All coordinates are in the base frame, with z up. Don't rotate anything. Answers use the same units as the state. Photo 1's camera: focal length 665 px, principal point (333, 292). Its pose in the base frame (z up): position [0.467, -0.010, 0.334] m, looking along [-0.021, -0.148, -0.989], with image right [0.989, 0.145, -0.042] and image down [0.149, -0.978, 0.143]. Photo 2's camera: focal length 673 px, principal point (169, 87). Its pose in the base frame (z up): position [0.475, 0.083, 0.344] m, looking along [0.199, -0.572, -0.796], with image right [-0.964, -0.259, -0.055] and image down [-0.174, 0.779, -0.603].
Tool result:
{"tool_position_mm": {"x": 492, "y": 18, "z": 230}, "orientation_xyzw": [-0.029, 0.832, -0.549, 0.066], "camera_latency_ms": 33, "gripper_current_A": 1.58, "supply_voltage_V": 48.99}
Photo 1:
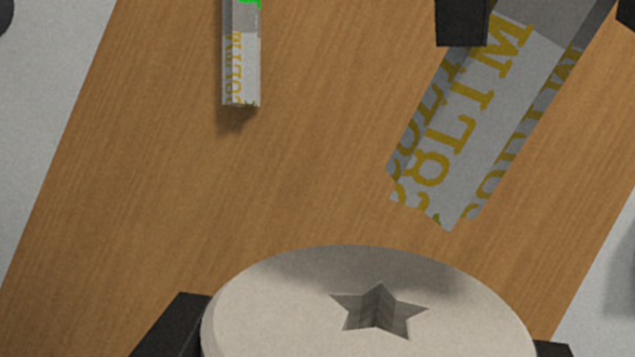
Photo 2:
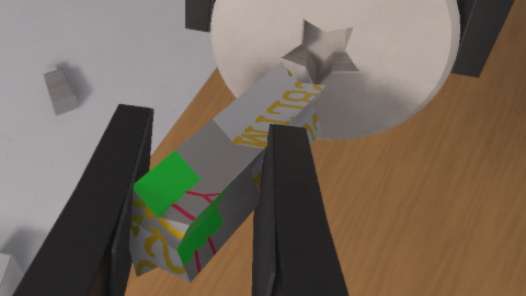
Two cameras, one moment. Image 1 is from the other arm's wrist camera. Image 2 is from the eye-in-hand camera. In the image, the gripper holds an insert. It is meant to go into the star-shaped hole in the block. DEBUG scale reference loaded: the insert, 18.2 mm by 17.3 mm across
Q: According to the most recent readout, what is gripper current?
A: 1.58 A
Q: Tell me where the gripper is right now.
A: {"x": 492, "y": 18, "z": 230}
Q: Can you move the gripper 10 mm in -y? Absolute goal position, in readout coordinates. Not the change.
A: {"x": 492, "y": 8, "z": 230}
